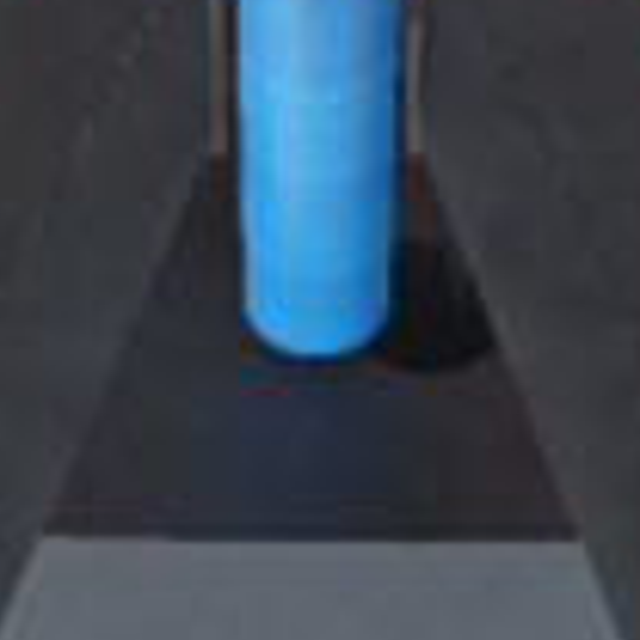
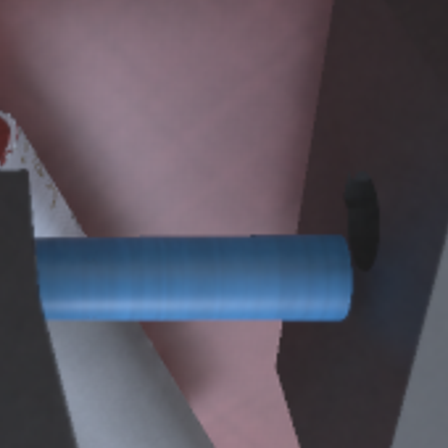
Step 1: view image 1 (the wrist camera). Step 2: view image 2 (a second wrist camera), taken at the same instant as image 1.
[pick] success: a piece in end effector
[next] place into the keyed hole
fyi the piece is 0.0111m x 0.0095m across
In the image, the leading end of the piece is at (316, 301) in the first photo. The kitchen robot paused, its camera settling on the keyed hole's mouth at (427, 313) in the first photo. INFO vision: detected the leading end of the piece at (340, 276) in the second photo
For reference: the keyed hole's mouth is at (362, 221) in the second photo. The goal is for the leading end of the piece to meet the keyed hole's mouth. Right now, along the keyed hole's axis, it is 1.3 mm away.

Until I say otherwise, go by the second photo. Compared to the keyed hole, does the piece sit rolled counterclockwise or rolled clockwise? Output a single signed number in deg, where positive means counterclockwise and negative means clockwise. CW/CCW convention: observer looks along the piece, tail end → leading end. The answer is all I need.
0

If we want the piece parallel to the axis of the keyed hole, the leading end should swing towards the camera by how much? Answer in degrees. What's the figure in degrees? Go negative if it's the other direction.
-2

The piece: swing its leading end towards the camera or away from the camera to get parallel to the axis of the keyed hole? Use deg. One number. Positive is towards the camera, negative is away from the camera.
-2

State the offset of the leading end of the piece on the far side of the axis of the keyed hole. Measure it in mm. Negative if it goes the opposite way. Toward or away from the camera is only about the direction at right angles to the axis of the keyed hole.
+5

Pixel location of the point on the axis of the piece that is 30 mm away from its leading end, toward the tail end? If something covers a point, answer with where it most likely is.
(68, 278)

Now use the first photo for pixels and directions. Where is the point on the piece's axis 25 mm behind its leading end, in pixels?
(318, 31)

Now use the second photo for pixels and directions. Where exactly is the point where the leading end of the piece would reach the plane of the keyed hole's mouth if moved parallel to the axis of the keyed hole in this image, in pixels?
(351, 276)

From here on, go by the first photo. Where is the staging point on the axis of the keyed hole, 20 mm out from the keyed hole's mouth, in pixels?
(441, 114)

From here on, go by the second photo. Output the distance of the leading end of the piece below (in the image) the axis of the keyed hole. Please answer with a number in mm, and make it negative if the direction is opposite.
+6

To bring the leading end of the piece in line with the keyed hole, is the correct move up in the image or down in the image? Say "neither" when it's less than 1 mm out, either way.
up

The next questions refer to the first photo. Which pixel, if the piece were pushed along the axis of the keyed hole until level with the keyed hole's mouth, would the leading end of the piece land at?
(316, 312)

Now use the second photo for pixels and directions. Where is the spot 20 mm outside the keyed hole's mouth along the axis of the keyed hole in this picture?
(174, 227)
